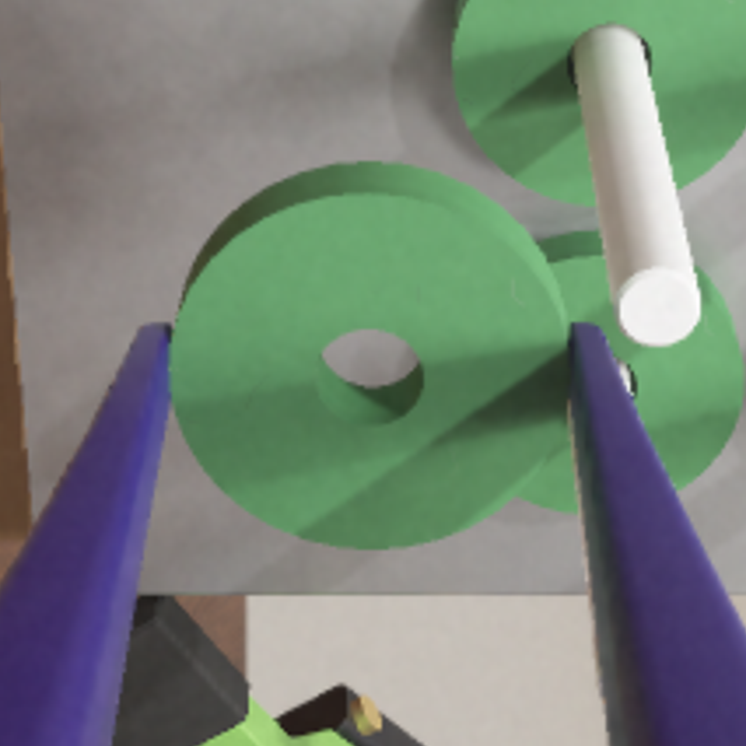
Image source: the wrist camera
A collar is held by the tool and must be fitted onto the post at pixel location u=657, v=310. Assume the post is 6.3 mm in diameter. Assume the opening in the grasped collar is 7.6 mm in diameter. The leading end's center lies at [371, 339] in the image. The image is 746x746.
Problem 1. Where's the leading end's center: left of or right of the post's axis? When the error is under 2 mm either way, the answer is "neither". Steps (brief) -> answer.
Leading end at [371, 339], post at [657, 310]
Gap along the axis ≈ 0.4 mm
Pushed straight on, it lands at [371, 337]
Its miss has a component of 287.1 px left
Scale that way ≈ 13.96 px/mm
Offset = 287.1 / 13.96 = 20.6 mm
Answer: left
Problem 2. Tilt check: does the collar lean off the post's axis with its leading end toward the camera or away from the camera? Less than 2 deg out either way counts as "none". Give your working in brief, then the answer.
If it were straight, the collar would be seen about 27° from end-on
It's seen about 27° from end-on
Its rear end leans 27 - 27 = 0°
Answer: none
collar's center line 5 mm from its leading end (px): [369, 372]
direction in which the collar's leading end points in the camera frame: [0.01, -0.44, 0.90]
